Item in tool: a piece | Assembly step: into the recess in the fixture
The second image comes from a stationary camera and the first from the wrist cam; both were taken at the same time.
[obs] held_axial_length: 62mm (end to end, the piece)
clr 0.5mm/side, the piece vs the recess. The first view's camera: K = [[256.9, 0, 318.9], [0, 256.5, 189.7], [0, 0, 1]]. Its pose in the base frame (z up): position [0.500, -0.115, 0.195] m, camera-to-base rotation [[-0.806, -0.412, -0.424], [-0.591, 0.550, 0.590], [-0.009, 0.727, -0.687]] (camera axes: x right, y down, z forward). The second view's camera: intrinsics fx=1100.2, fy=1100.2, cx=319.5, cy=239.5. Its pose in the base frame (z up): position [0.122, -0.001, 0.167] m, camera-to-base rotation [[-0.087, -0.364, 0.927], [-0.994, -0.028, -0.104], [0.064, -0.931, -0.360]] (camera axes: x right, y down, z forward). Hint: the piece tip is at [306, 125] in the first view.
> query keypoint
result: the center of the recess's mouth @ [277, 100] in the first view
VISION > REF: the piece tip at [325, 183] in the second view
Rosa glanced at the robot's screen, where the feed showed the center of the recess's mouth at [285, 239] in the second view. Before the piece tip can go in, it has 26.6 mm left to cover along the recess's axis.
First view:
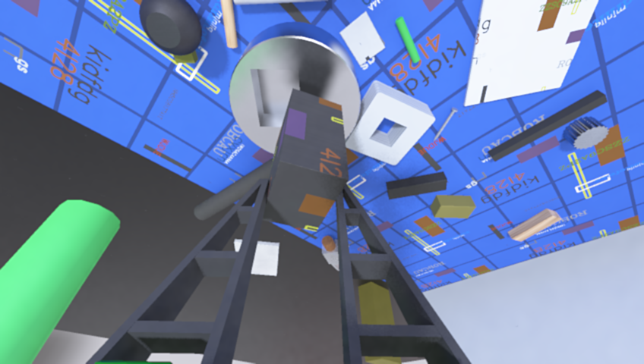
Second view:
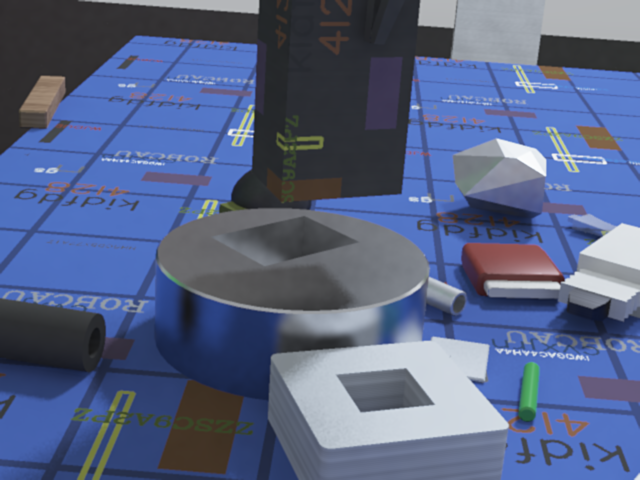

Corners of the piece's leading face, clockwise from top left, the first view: [292, 87], [341, 105], [317, 156], [276, 144]
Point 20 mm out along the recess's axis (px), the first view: [273, 116]
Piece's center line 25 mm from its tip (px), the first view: [304, 150]
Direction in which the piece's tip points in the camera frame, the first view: [0.01, -0.73, 0.69]
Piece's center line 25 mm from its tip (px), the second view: [330, 107]
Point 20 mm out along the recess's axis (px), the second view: [288, 184]
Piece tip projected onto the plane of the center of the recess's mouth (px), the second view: [320, 260]
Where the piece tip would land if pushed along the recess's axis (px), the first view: [308, 104]
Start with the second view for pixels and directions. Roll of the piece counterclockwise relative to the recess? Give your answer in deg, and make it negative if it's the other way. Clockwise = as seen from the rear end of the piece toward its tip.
-18.9
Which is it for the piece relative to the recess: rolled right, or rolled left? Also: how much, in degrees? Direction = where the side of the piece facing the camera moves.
18.9° left
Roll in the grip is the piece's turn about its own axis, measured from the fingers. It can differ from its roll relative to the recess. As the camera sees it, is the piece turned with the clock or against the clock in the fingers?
with
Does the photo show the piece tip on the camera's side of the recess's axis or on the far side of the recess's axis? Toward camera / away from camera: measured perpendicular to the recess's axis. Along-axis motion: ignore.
Camera's side
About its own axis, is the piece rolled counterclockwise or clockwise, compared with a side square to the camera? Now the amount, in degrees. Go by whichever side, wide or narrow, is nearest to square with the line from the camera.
22.7° counterclockwise
